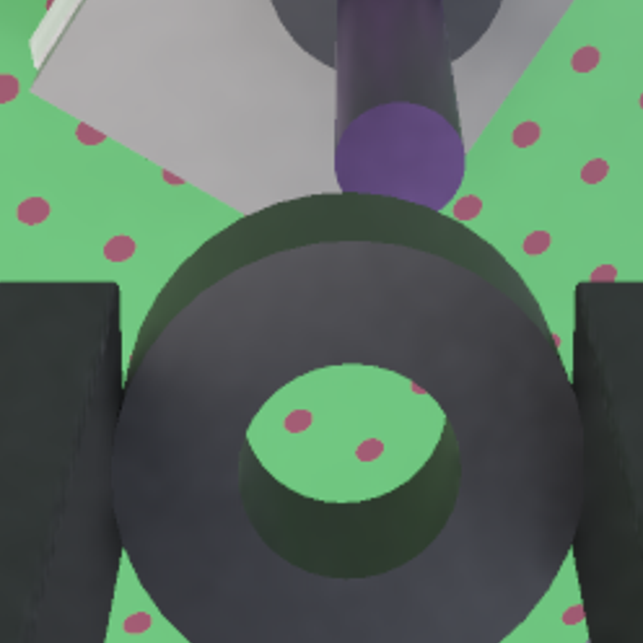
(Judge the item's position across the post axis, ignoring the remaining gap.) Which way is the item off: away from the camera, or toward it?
toward

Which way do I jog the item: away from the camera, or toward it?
away

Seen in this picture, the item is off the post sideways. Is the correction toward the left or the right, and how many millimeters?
Toward the right, 5 mm

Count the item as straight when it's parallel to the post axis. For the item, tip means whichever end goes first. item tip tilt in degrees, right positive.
-2

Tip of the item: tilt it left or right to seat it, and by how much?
Right by 2°

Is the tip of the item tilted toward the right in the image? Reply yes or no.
no

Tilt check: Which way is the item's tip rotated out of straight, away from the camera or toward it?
The tip is rotated 8° away from the camera.

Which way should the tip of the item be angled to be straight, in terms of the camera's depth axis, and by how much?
Toward the camera, 8°
